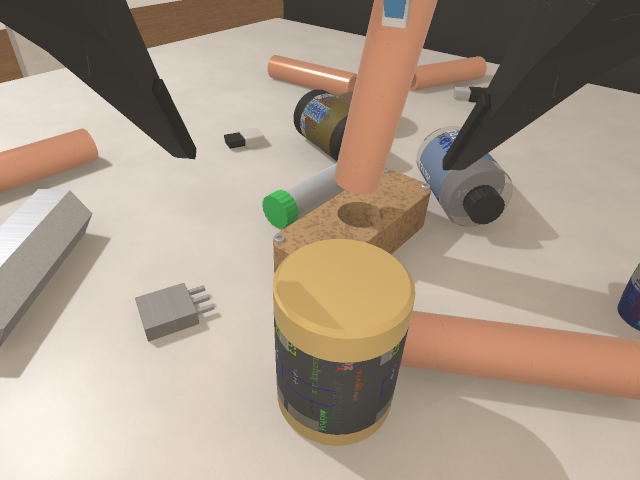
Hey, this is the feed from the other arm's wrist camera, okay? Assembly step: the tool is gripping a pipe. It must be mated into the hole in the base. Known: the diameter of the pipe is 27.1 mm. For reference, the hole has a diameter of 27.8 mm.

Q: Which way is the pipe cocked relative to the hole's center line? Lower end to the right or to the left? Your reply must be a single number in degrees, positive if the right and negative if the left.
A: -8.3
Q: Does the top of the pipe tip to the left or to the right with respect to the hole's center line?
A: Right
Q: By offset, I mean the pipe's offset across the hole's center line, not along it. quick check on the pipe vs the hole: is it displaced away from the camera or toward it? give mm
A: away from the camera, 2 mm
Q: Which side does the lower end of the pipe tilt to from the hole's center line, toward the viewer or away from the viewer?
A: Away
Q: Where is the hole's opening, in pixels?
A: (360, 214)
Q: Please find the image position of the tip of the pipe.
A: (356, 180)
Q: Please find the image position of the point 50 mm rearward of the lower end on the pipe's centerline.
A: (378, 100)
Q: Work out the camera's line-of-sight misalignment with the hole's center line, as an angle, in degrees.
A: 55.9°
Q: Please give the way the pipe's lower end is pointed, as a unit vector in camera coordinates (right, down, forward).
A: [-0.17, 0.74, 0.66]
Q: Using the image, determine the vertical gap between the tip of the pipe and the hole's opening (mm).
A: 22 mm
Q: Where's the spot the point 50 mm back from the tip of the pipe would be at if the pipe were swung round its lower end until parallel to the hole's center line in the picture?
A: (364, 96)
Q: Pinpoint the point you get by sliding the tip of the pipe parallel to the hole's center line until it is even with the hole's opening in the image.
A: (353, 211)
